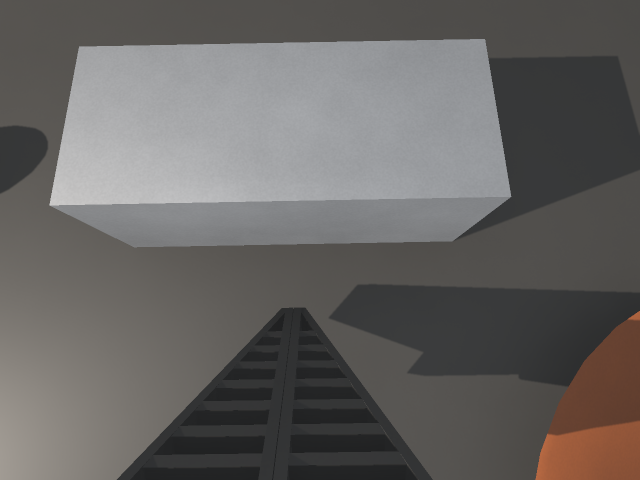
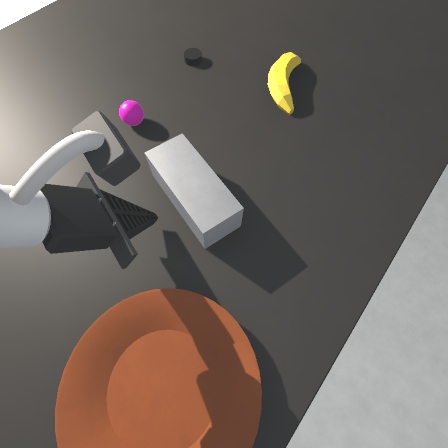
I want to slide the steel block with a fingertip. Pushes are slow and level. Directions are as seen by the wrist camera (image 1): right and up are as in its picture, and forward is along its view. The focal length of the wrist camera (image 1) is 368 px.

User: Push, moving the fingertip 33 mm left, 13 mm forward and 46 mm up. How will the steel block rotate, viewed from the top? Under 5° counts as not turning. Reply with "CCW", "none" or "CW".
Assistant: CW

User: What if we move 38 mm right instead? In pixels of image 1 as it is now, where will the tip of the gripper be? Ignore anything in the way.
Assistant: (397, 320)

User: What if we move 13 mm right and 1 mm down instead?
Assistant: (329, 322)

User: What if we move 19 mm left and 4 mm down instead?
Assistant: (241, 332)
